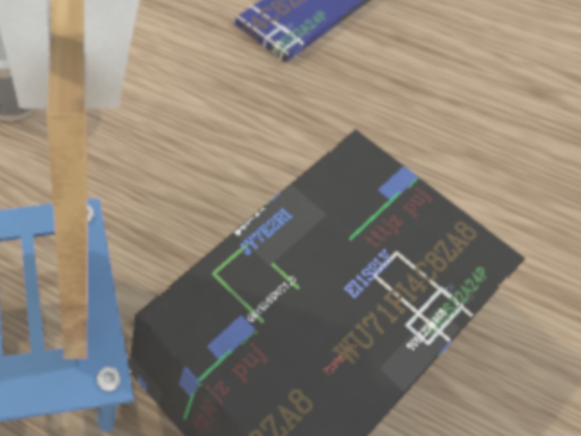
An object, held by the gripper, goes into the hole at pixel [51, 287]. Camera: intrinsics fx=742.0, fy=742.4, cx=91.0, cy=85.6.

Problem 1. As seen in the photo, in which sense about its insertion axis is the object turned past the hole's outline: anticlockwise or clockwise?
clockwise
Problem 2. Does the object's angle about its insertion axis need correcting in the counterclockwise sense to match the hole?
Yes.
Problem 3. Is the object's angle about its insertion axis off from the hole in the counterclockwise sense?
No.
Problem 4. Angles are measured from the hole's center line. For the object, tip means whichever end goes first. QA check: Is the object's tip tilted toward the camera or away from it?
The tip is tilted 3° toward the camera.
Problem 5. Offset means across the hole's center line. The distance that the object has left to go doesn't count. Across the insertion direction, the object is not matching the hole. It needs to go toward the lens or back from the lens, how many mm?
Back from the lens, 5.2 mm.
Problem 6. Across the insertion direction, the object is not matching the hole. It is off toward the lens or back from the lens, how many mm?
Toward the lens, 5.2 mm.
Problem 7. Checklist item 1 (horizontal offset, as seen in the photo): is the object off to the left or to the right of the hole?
Right
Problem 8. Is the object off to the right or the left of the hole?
It's off to the right.
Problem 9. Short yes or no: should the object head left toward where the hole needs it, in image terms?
Yes
